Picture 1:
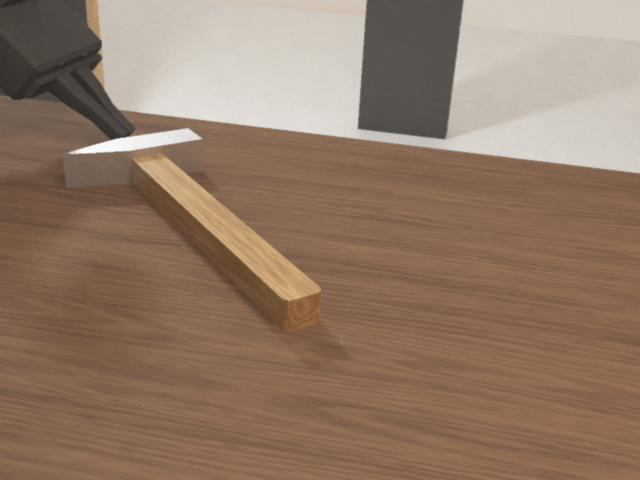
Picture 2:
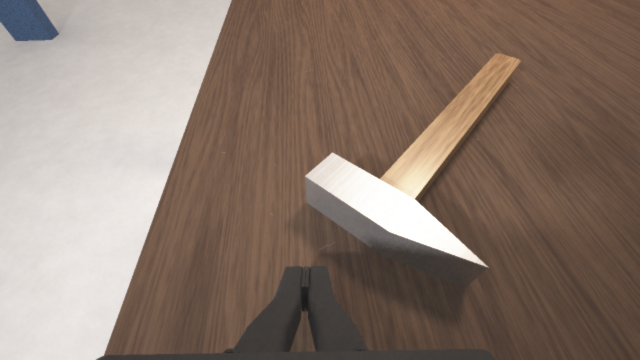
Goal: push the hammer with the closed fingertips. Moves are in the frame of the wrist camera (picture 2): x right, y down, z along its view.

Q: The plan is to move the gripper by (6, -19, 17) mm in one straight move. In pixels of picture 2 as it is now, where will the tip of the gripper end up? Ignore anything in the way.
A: (317, 235)

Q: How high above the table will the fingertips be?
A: 12 mm

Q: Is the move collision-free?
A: Yes

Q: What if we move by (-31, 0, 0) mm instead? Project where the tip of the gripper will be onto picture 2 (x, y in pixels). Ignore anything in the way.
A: (248, 277)

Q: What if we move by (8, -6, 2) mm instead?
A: (321, 264)
